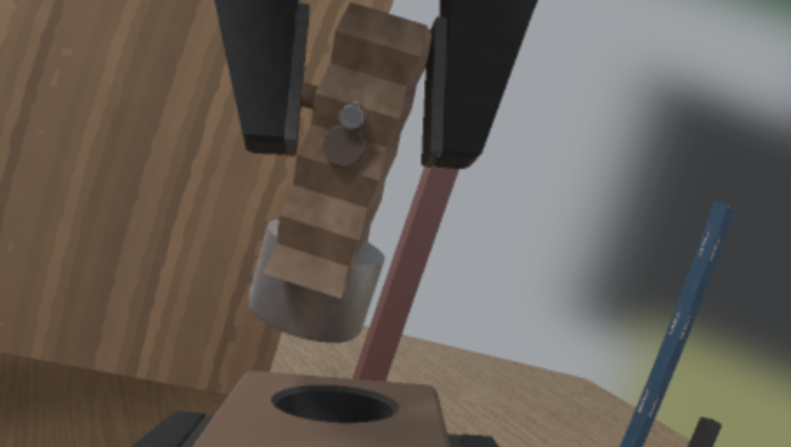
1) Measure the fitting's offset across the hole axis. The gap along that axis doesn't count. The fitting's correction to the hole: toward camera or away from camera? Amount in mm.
Toward camera, 2.0 mm.
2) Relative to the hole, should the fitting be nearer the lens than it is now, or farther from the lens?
Nearer
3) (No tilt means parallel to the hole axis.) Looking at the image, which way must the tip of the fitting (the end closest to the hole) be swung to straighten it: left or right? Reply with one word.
right
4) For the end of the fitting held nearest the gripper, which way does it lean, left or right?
right
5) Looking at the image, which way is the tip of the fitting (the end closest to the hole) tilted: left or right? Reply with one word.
left
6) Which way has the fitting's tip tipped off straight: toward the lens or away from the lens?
Away from the lens, by 10.1°.
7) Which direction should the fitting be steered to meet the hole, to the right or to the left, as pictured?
It should be steered to the right.
